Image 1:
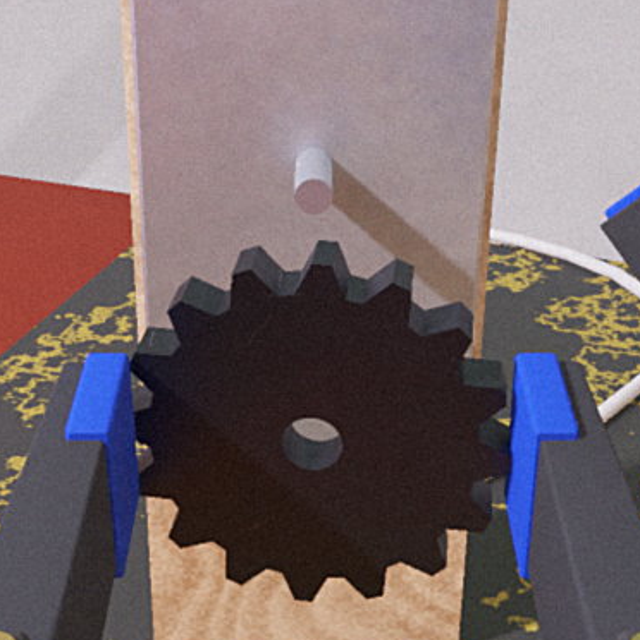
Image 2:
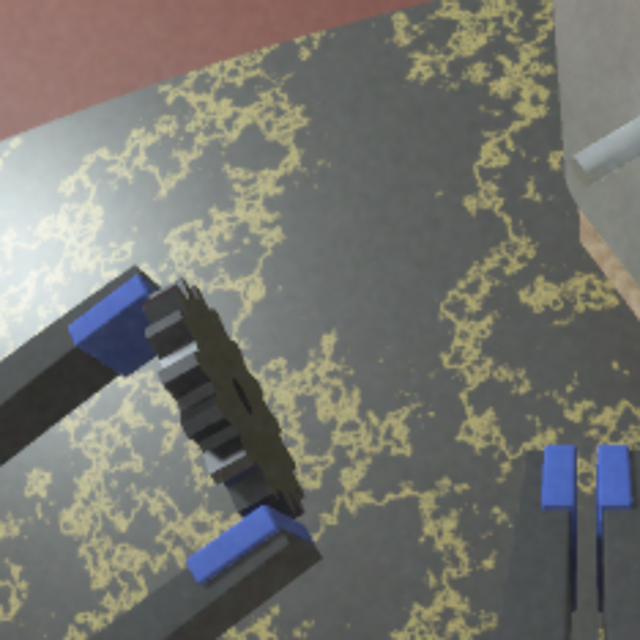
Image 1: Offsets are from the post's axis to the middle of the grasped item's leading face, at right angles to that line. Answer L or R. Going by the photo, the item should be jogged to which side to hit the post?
L
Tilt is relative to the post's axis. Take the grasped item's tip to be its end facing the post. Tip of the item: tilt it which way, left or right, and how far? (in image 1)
6.7° to the left
